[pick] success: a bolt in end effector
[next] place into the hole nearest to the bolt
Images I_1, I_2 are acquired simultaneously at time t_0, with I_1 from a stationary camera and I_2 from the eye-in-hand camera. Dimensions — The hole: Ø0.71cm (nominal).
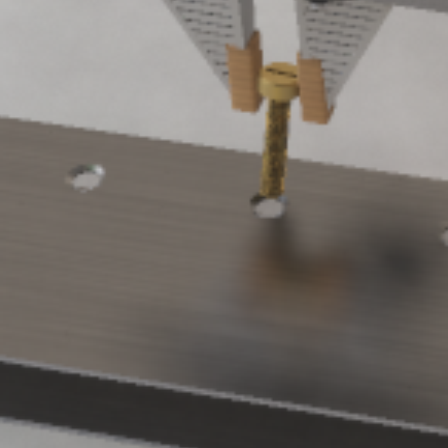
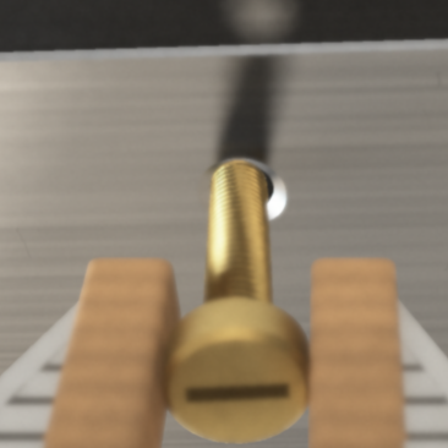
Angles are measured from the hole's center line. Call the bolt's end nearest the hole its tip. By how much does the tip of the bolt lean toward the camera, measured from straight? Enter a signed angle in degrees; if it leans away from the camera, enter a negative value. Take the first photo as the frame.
9°
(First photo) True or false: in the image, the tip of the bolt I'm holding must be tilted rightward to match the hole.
True
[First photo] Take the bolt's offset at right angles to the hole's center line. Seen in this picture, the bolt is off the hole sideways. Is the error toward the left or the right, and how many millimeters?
Toward the right, 1.0 mm
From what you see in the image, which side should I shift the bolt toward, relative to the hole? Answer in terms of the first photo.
The left
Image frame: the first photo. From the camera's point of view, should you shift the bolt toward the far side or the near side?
The near side
